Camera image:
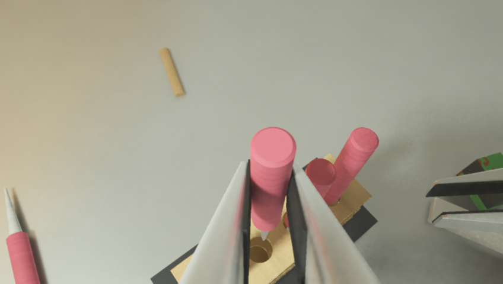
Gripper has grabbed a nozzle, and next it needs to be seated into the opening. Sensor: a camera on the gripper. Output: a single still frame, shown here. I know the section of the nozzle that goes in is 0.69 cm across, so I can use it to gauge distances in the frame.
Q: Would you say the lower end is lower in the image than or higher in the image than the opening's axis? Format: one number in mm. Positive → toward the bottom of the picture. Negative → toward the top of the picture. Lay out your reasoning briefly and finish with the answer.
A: Lower end at (263, 239), opening at (259, 249)
Gap along the axis ≈ 7.8 mm
Pushed straight in, it lands at (262, 243)
Its miss has a component of 5.8 px toward the top of the picture
Scale that way ≈ 2.04 px/mm
Offset = 5.8 / 2.04 = 2.8 mm
=> -2.8

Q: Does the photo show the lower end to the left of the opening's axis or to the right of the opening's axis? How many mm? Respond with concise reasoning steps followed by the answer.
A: Lower end at (263, 239), opening at (259, 249)
Gap along the axis ≈ 7.8 mm
Pushed straight in, it lands at (262, 243)
Its miss has a component of 2.8 px to the right
Scale that way ≈ 2.01 px/mm
Offset = 2.8 / 2.01 = 1.4 mm
=> Right, 1.4 mm

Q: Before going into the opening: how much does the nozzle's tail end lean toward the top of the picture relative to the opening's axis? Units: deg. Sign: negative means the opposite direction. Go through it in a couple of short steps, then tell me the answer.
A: Lower end at (263, 239)
50 mm back along its center line: (267, 205)
If it were straight, that would be at (275, 202)
The difference has a component of 3.0 px toward the bottom of the picture
At about 2.67 px/mm, that's 3.0 / 2.67 = 1.1 mm
Its tail end leans asin(1.1 / 50) = 1° that way, so its lower end points toward the top of the picture
=> -1

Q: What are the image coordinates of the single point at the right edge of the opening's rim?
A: (273, 249)

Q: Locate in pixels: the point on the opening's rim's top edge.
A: (259, 235)

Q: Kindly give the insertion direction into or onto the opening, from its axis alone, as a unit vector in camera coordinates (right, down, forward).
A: [-0.06, 0.50, 0.86]

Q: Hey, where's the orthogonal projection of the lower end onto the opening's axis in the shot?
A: (260, 245)
